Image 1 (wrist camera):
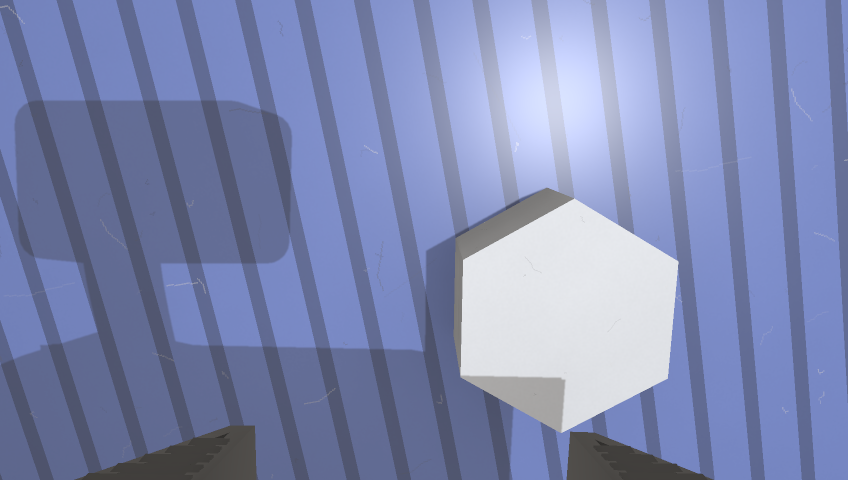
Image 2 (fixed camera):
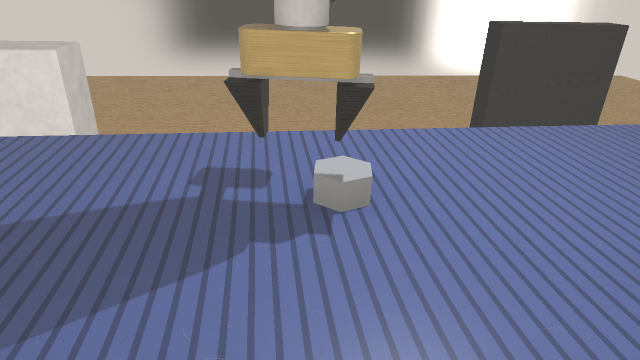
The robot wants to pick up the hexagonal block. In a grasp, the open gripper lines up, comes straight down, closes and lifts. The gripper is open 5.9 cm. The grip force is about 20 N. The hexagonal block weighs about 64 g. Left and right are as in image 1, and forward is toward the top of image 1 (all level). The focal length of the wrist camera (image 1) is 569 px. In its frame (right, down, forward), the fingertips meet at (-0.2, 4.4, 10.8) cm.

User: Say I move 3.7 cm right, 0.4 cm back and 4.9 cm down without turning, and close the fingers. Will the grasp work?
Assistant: Yes.

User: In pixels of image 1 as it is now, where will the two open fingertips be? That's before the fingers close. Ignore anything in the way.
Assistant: (441, 381) and (655, 385)
